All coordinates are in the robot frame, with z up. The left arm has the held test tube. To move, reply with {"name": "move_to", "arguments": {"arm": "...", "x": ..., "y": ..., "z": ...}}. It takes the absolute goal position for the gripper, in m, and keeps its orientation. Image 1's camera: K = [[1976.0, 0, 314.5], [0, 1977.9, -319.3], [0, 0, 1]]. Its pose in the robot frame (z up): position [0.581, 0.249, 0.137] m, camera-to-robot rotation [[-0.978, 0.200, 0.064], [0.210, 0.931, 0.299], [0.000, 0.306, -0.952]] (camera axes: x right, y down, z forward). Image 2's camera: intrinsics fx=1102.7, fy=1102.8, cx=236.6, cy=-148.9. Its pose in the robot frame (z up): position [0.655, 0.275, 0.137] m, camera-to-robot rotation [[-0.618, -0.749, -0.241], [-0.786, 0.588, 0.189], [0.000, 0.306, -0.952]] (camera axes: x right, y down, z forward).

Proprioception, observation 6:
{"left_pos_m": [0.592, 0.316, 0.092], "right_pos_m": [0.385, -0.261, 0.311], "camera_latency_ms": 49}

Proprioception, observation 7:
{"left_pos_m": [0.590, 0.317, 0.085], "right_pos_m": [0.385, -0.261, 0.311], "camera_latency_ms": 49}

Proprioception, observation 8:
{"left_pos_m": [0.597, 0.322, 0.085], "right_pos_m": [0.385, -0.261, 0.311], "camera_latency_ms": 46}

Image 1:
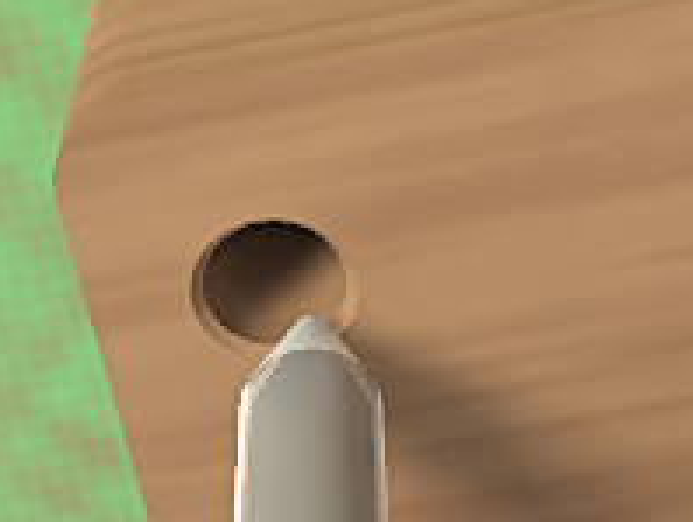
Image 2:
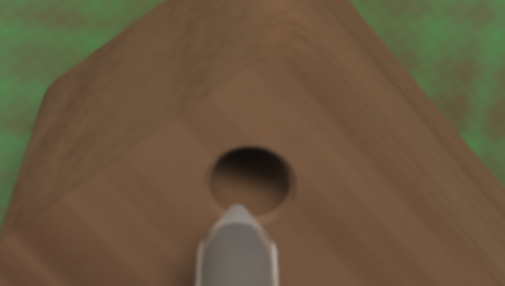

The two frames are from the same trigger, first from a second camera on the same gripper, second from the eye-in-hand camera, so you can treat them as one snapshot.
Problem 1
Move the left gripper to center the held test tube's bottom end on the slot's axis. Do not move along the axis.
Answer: {"name": "move_to", "arguments": {"arm": "left", "x": 0.599, "y": 0.319, "z": 0.085}}
